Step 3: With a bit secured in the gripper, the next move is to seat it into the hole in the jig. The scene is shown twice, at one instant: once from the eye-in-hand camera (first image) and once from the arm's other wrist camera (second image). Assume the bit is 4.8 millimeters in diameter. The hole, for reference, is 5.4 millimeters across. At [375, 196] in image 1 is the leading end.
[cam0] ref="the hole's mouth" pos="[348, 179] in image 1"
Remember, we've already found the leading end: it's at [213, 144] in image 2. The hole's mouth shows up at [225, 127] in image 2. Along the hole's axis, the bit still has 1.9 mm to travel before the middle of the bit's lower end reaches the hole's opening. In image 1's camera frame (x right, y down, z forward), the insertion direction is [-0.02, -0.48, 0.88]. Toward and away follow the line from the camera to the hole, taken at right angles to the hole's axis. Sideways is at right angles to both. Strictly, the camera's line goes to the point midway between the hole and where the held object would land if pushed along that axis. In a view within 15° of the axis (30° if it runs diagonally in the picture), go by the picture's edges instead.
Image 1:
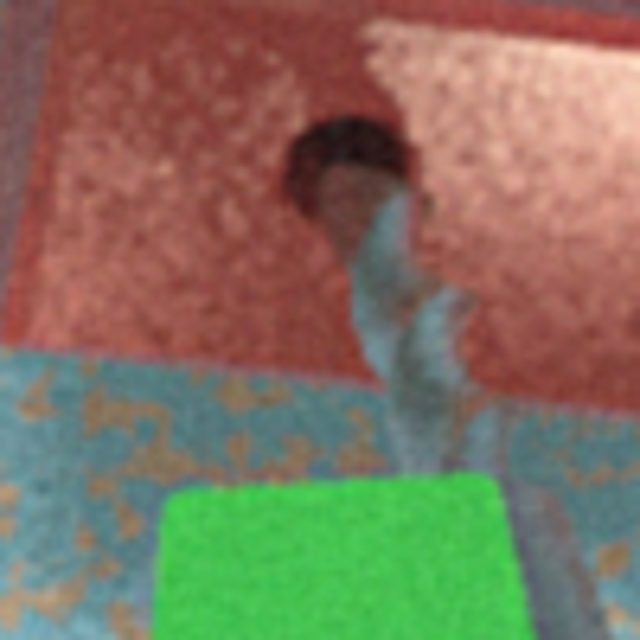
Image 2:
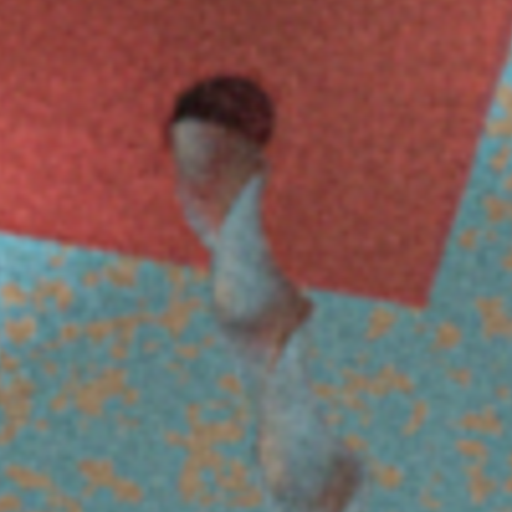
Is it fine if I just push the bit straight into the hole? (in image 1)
Not yet. Swing the bit's tail end 8.0 degrees away from the camera, pivoting on its leading end. Move the bit 0.9 mm left. Then guide it straight in.
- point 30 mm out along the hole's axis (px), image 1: [440, 543]
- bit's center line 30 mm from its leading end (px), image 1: [469, 461]
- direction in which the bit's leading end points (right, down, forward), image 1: [-0.01, -0.35, 0.94]
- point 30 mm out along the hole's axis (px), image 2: [348, 419]
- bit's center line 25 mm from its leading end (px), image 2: [307, 455]
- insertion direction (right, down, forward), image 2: [-0.03, -0.40, 0.92]
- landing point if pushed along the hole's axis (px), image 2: [207, 128]
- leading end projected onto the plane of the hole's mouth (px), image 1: [369, 176]
